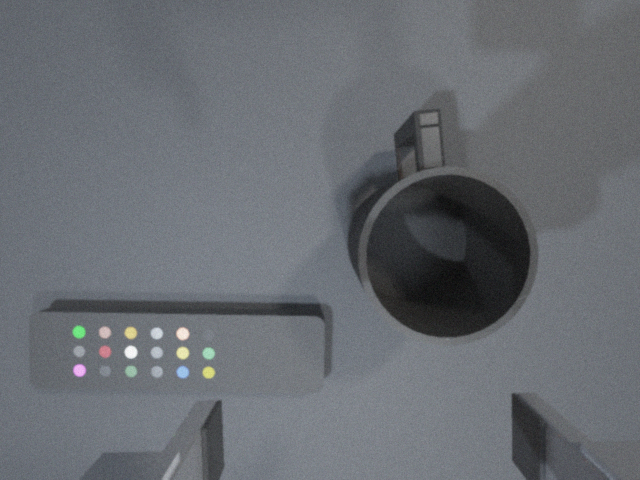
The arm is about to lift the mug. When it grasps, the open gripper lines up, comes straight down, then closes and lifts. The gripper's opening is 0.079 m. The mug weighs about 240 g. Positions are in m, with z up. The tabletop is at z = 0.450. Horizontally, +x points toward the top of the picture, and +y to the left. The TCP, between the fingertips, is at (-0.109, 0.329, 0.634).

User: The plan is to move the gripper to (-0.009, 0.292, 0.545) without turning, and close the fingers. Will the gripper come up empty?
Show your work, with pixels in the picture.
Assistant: Open fingertips: (344, 123) and (522, 118)
Their height above the table: 0.095 m
Way in: clear.
Between the pads: nothing. They close 0.006 m short of it.
Answer: Yes

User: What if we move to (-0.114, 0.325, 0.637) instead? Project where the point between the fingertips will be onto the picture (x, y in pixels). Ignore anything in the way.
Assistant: (380, 452)

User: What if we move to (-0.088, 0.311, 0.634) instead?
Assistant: (431, 357)

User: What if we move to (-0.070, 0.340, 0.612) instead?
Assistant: (326, 278)
